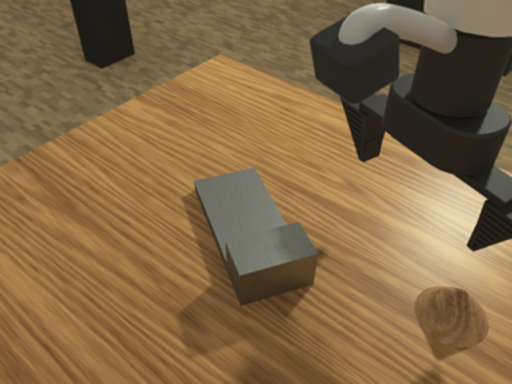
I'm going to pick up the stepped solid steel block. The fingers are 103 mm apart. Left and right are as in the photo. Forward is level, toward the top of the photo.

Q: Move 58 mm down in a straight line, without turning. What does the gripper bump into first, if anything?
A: The wooden cone
